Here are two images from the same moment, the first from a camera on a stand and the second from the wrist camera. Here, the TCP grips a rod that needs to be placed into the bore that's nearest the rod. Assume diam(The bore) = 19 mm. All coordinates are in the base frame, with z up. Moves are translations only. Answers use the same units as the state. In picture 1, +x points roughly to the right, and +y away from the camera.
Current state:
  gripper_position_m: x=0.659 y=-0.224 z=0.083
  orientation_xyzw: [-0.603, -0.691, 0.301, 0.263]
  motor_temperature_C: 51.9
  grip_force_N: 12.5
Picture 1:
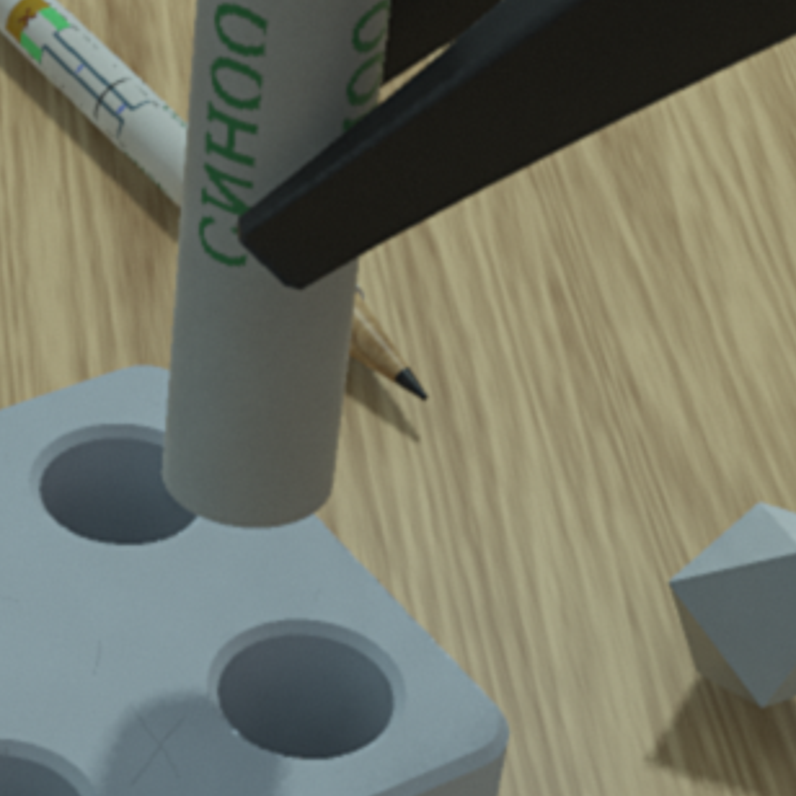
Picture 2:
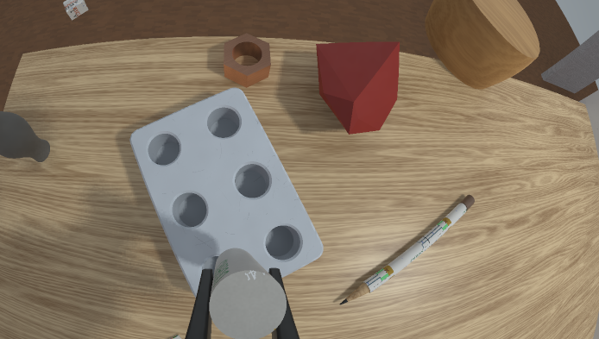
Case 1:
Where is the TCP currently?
x=0.659 y=-0.224 z=0.083

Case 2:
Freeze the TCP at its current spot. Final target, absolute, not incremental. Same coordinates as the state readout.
x=0.659 y=-0.224 z=0.083

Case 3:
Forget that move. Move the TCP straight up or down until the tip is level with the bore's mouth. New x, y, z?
x=0.659 y=-0.224 z=0.060
